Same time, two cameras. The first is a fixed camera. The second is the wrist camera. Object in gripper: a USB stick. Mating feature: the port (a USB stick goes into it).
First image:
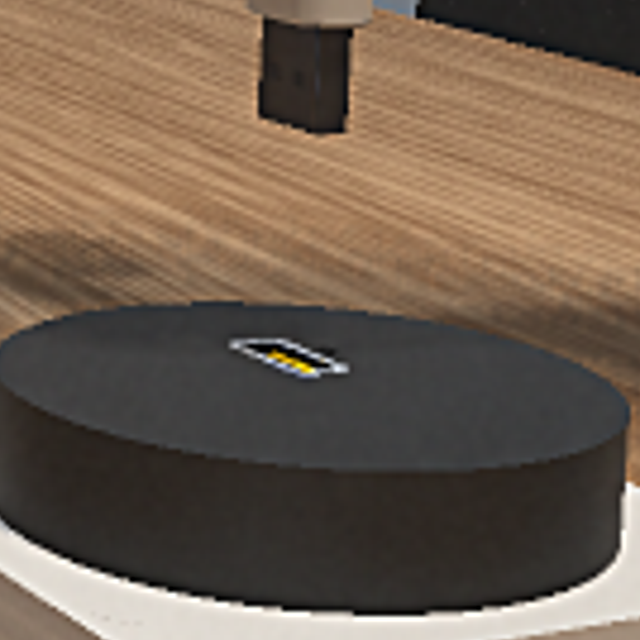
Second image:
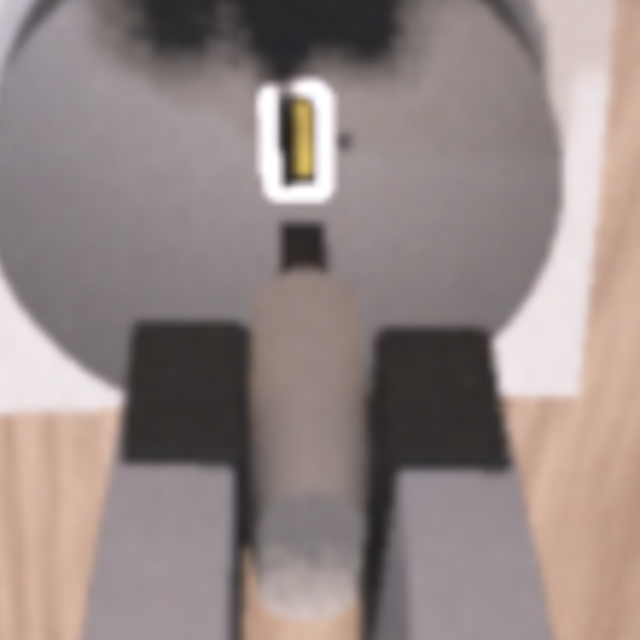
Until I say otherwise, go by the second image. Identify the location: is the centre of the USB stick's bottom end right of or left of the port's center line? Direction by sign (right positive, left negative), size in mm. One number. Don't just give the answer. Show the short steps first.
Tip at [300, 271], port at [296, 142]
Gap along the axis ≈ 26.0 mm
Pushed straight in, it lands at [295, 142]
Its miss has a component of 1.0 px left
Scale that way ≈ 8.89 px/mm
Offset = 1.0 / 8.89 = 0.1 mm
Answer: -0.1
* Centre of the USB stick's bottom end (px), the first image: [300, 125]
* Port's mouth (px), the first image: [288, 356]
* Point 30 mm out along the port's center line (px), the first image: [304, 89]
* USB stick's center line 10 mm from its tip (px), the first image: [306, 36]
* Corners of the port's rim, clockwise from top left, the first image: [237, 344], [274, 341], [340, 368], [302, 372]
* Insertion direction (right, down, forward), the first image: [-0.05, 1.00, 0.07]
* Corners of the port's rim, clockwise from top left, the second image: [272, 94], [318, 92], [320, 189], [276, 190]
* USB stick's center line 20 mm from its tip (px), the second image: [304, 398]
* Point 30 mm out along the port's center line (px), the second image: [302, 295]
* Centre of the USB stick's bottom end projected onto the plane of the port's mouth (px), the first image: [287, 356]
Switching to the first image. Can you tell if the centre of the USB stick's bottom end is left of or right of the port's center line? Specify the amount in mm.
0.1 mm left
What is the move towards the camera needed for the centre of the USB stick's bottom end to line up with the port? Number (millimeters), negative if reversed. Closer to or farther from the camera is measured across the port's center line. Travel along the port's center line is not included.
0.0
